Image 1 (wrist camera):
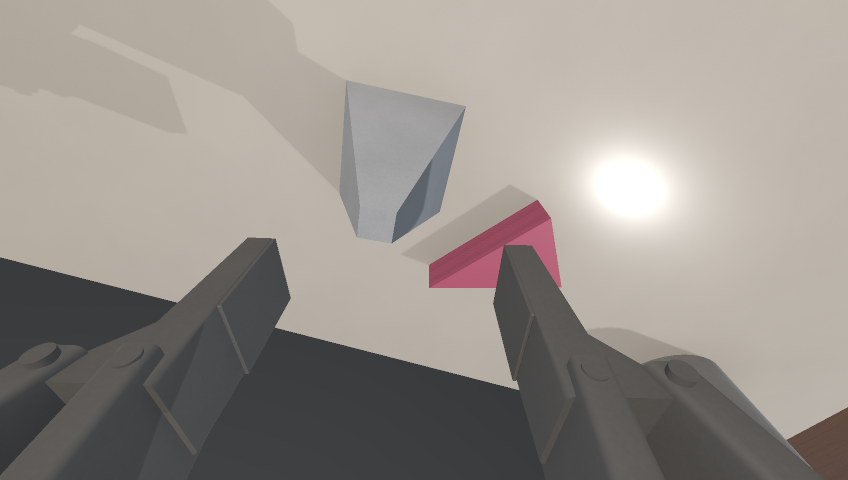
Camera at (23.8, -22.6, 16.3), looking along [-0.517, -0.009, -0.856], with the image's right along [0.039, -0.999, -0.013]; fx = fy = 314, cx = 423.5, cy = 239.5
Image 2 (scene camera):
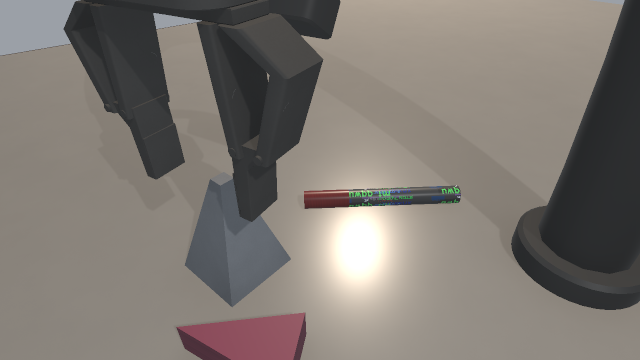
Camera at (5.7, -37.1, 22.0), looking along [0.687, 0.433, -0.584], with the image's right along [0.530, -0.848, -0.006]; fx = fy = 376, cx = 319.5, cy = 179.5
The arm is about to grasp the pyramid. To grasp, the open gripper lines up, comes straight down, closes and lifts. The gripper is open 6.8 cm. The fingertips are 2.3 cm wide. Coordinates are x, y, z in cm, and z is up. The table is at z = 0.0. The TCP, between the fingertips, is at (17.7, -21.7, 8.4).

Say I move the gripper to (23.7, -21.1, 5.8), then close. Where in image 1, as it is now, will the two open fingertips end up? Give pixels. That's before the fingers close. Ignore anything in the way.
(260, 48) and (495, 55)

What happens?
The fingers miss it, and close on air.
